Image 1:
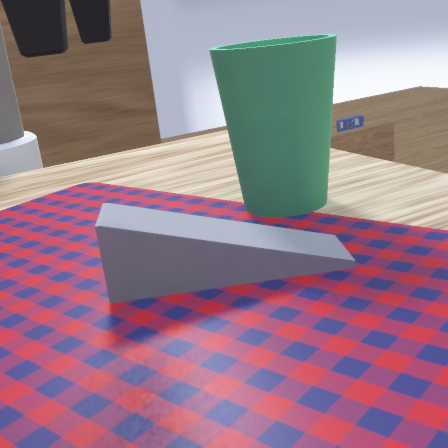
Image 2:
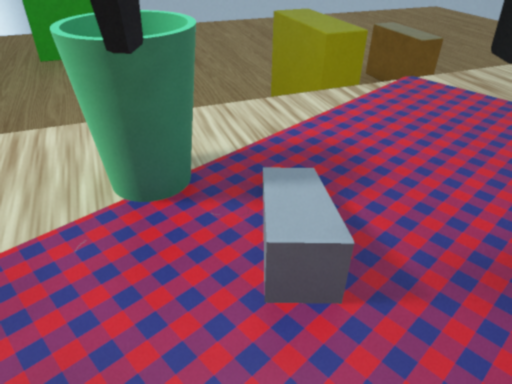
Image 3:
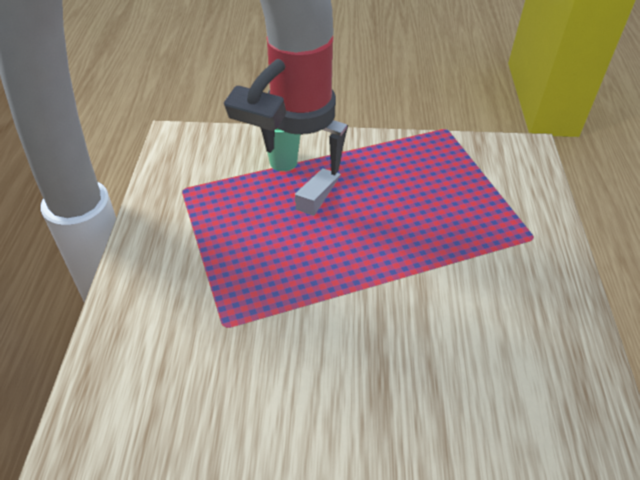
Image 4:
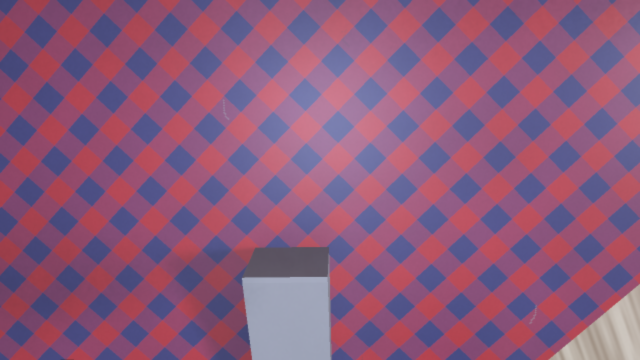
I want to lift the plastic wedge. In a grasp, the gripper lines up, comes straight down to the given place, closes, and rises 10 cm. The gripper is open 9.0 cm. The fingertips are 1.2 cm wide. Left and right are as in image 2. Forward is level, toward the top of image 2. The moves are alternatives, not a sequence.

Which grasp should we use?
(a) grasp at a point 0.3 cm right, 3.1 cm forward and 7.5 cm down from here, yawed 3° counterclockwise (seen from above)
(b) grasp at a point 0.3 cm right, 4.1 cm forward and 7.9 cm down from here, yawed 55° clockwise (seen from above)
(a)
